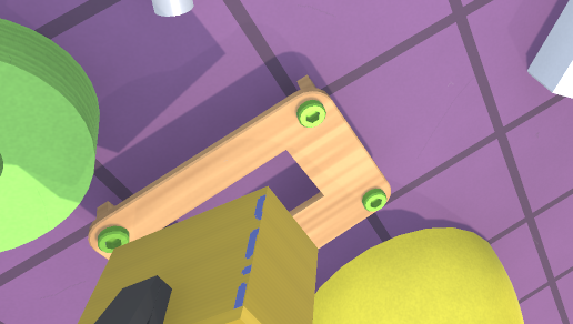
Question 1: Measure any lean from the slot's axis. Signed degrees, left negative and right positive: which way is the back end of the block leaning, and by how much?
-19.4°

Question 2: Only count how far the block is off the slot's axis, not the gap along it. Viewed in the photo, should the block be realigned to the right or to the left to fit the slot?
Right

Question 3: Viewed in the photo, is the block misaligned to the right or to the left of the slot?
Left

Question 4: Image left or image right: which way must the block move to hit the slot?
Image right

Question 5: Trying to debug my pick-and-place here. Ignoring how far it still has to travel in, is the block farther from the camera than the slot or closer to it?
Closer

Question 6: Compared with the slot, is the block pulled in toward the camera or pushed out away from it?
Pulled in
